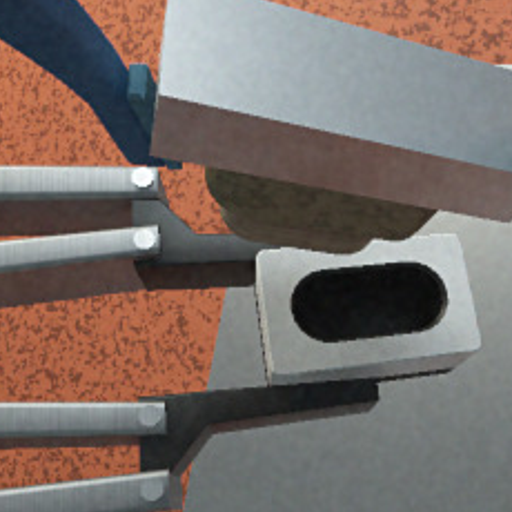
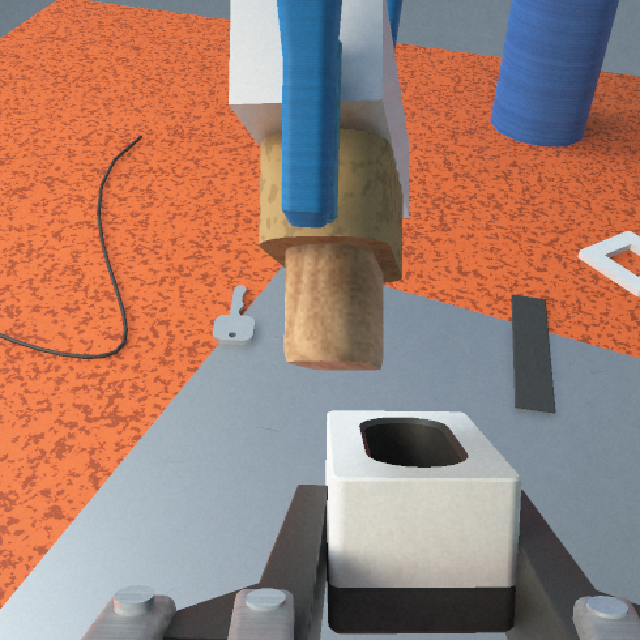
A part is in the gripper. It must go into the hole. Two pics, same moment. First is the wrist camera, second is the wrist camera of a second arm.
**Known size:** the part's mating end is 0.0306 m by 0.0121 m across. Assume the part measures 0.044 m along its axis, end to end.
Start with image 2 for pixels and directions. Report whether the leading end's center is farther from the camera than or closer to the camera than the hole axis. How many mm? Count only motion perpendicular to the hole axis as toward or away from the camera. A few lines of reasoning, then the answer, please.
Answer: Image 2: leading end at (337,366), hole at (410,439)
Image 1: leading end at (296,221), hole at (371,300)
Let g be the gap along the axis, d the offset away from image 2's camera, and s the offset to the right in image 2
s ≈ -12.0 mm
In image 2 it looks 10.4 mm out along the axis: 0.97 g + 0.24 d + 0.01 s = 10.4
In image 1 it looks -20.4 mm across the axis (right is positive): 0.84 d + 0.55 s = -20.4
Solving: g = 14.9 mm, d = -16.4 mm
=> Closer, 16.4 mm
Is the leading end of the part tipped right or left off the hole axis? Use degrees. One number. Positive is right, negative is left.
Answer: 1
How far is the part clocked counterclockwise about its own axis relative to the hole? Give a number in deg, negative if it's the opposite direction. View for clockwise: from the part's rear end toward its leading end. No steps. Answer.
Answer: -10
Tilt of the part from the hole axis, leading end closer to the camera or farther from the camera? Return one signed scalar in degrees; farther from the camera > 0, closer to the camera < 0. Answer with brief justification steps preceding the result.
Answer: If it were straight, the part would be seen about 81° from end-on
It's seen about 93° from end-on
Its rear end leans 93 - 81 = 12° farther from the camera, so its leading end points closer to the camera
=> -12
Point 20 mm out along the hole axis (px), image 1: (389,268)
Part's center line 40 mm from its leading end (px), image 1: (371,101)
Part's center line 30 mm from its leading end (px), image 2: (339,170)
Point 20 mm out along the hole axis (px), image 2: (413,323)
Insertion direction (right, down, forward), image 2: [-0.02, 0.99, 0.13]
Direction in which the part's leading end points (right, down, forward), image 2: [-0.01, 1.00, -0.07]
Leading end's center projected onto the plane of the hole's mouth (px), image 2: (335,463)
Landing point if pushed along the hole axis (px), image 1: (291,250)
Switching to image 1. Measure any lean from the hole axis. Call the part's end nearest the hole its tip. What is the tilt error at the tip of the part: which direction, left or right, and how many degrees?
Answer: Left, 10°
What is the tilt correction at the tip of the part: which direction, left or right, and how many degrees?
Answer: Right, 10°
